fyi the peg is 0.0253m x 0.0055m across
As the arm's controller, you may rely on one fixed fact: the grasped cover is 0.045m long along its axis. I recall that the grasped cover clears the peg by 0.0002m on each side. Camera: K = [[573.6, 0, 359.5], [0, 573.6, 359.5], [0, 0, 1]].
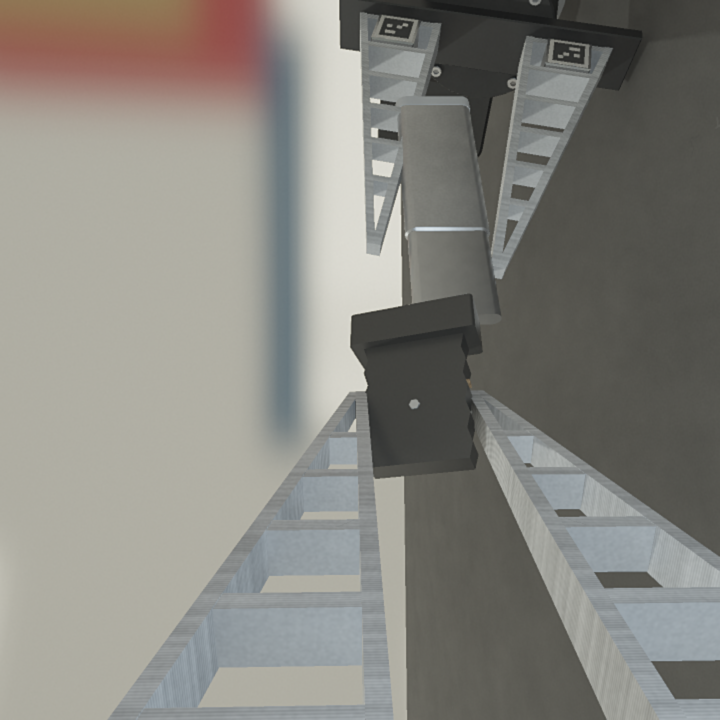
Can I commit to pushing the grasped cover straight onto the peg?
Not yet. Tilt the grasped cover's back end 2° away from the camera, pivoting on its leading end. Roll it 19° clockwise, as seen from its back end. Move the grasped cover 11.8 mm right and 4.1 mm away from the camera. Then guide it straight on.
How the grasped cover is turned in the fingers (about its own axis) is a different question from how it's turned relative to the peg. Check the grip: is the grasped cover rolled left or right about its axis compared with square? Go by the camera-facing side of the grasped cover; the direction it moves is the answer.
left
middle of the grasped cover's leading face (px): [415, 318]
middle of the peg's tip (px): [457, 319]
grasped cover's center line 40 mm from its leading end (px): [419, 450]
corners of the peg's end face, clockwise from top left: [415, 314], [502, 313], [498, 324], [413, 324]
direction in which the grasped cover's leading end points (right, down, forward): [0.02, -0.85, 0.53]
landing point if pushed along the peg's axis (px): [415, 315]
